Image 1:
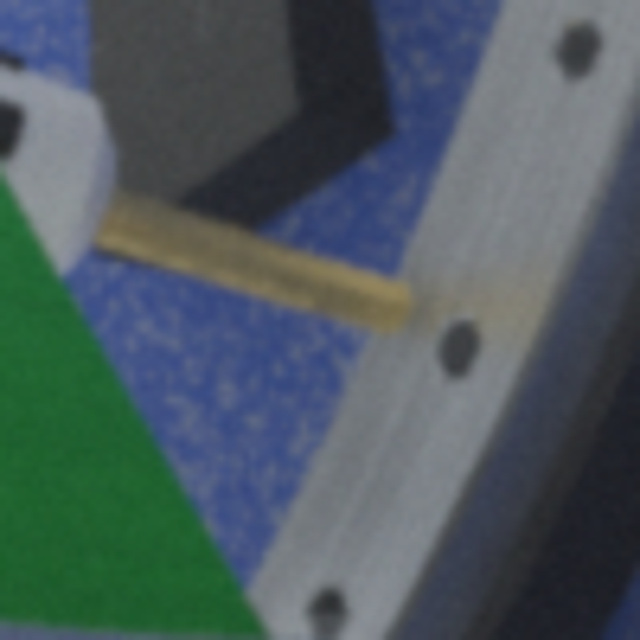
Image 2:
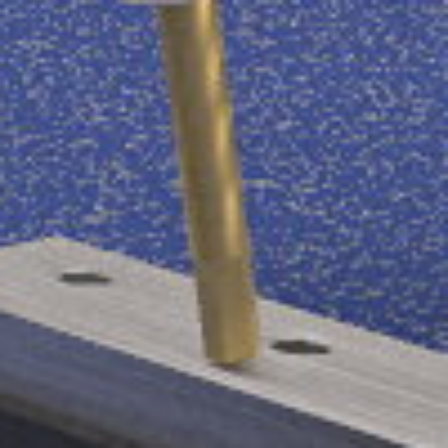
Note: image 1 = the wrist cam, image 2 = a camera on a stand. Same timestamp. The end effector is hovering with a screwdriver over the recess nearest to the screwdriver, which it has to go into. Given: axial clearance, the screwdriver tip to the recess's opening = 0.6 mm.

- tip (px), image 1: x=398, y=311
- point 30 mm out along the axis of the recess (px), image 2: x=316, y=15
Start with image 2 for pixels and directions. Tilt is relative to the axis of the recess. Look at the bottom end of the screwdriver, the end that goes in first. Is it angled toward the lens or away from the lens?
away
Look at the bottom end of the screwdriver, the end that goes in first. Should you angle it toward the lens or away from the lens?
toward
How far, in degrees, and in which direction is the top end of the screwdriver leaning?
9° to the left
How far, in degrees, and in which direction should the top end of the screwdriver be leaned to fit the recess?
9° to the right
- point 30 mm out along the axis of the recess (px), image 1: x=182, y=303
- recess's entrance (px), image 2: x=299, y=344
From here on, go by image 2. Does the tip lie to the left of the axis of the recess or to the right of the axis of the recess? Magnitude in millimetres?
left, 5.8 mm
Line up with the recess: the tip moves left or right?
right
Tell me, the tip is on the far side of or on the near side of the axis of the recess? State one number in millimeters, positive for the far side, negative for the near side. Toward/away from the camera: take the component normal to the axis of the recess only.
-6.3
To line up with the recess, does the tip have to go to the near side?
no
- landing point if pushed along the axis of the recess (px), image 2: x=234, y=361
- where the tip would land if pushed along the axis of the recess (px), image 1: x=403, y=312
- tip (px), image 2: x=234, y=355
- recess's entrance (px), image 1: x=455, y=348
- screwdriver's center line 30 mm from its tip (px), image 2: x=190, y=28
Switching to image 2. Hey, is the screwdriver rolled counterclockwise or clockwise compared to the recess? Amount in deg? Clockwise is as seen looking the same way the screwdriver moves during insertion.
Unclear from this view: probably between 24 deg clockwise and 9 deg counterclockwise. A closer look or another angle would help.
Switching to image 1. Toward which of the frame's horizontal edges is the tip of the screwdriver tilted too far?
Toward the bottom edge
